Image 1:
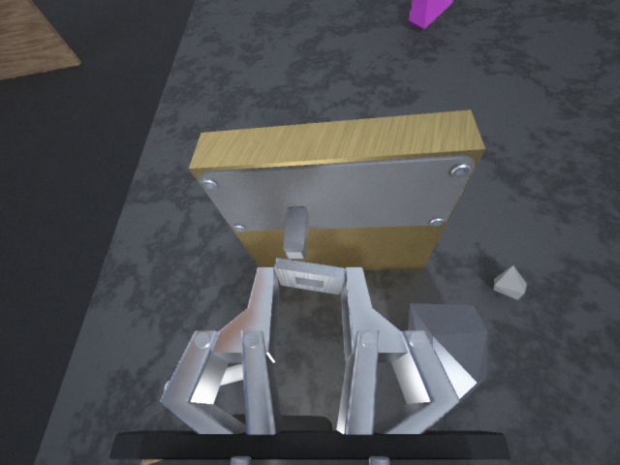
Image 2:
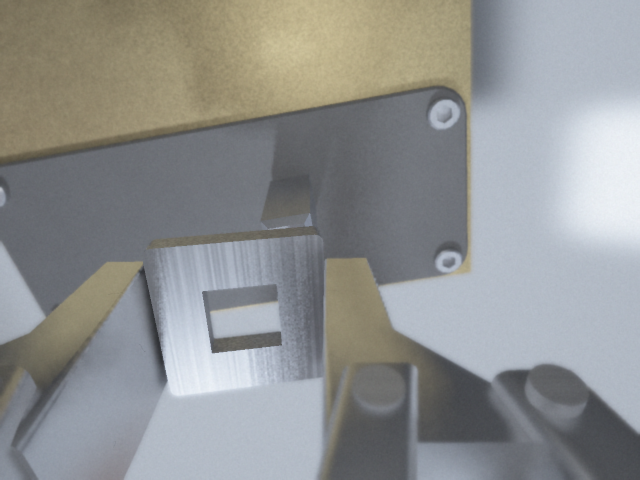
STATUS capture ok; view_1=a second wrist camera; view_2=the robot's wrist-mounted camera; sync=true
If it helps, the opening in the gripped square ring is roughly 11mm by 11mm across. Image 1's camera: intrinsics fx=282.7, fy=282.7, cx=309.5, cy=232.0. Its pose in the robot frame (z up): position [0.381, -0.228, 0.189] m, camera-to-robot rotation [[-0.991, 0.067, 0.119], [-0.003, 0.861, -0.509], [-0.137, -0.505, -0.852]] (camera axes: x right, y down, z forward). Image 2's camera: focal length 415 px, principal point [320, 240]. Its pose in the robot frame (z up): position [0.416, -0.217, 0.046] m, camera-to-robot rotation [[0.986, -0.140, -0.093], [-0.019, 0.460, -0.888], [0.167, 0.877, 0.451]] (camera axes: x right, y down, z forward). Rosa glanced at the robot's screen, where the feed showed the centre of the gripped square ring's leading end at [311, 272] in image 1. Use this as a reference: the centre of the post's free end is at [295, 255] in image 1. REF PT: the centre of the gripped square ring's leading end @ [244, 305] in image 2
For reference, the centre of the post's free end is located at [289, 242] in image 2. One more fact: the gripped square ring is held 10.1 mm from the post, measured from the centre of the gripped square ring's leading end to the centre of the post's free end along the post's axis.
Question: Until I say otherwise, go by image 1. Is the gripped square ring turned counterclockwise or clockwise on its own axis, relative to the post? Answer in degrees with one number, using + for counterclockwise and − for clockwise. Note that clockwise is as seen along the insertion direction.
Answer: -8

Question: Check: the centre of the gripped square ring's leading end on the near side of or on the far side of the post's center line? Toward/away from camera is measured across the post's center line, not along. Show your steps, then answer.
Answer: Image 1: leading end at [311, 272], post at [295, 255]
Image 2: leading end at [244, 305], post at [289, 242]
Let g be the gap along the axis, d the offset away from image 1's camera, and s the offset to the right in image 1
s ≈ 7.1 mm
In image 1 it looks 6.2 mm out along the axis: 0.9 g + 0.43 d - 0.01 s = 6.2
In image 2 it looks 11.0 mm out along the axis: 0.46 g - 0.88 d + 0.08 s = 11.0
Solving: g = 10.1 mm, d = -6.6 mm
Answer: near side

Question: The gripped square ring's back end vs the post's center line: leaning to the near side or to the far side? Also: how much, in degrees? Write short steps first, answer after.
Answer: Leading end at [311, 272]
10 mm back along its center line: [306, 297]
If it were straight, that would be at [309, 296]
The difference has a component of 0.9 px to the far side
At about 0.8 px/mm, that's 0.9 / 0.8 = 1.1 mm
Its back end leans asin(1.1 / 10) = 6° that way, so its leading end points to the near side
Answer: 6° to the far side

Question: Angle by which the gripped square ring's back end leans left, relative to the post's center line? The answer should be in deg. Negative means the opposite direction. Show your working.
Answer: Leading end at [311, 272]
10 mm back along its center line: [306, 297]
If it were straight, that would be at [309, 296]
The difference has a component of 2.9 px left
At about 2.59 px/mm, that's 2.9 / 2.59 = 1.1 mm
Its back end leans asin(1.1 / 10) = 6° that way, so its leading end points right
Answer: 6
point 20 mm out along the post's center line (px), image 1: [291, 300]
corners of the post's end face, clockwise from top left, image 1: [286, 252], [301, 252], [303, 258], [289, 258]
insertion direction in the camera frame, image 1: [0.05, -0.86, 0.50]
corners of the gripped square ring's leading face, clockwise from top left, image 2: [147, 239], [318, 224], [324, 361], [176, 379]
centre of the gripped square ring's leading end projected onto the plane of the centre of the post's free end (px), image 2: [251, 273]
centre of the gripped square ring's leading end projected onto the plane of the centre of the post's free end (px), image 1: [312, 250]

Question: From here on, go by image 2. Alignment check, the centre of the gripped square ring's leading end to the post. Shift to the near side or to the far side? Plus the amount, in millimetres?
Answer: 7.7 mm to the near side

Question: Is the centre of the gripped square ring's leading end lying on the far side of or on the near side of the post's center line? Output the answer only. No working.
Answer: far side

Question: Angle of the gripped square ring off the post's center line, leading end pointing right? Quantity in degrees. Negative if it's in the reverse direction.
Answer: -5

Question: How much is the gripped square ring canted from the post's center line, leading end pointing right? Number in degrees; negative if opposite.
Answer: -5
